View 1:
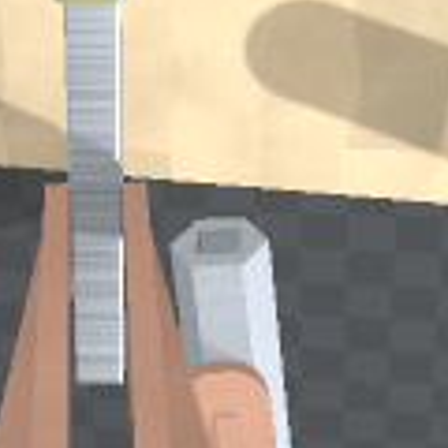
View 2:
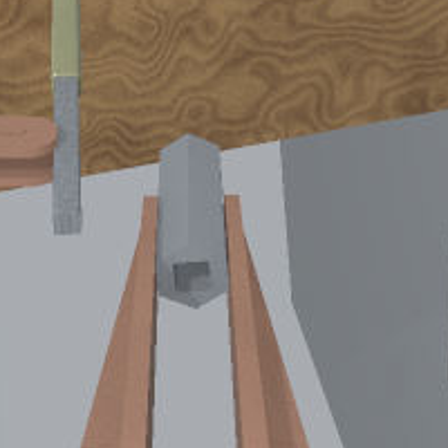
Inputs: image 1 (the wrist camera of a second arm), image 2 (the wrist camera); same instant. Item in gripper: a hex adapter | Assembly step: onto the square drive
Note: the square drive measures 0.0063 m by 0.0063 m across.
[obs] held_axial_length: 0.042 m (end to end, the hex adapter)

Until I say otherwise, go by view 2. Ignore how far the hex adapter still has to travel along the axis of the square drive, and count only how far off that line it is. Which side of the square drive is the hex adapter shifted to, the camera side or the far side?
The camera side, 16.2 mm.
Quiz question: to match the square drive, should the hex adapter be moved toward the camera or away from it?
Away from it
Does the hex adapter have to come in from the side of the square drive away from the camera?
No
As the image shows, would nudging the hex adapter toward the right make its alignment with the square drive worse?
Yes
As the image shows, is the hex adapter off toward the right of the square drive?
Yes
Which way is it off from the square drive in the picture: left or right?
Right
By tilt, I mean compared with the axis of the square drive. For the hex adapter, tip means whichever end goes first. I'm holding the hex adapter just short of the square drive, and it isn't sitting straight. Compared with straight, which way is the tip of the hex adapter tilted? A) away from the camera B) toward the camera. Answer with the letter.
A
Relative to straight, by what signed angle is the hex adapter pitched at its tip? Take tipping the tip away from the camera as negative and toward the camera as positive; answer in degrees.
-7°
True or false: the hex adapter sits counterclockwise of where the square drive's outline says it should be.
True.
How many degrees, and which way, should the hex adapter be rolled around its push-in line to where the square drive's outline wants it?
5° clockwise.
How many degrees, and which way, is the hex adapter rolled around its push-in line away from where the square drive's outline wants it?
5° counterclockwise.
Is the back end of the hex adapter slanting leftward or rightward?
It slants leftward.
